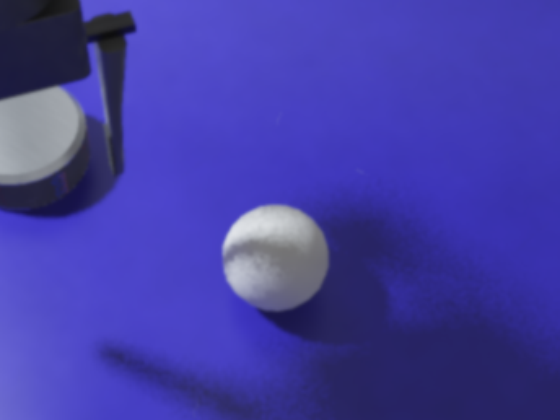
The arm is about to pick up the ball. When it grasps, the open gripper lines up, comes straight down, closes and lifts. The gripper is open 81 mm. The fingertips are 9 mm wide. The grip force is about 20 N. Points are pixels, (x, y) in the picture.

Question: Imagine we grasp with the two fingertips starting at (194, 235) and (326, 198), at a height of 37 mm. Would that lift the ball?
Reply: No
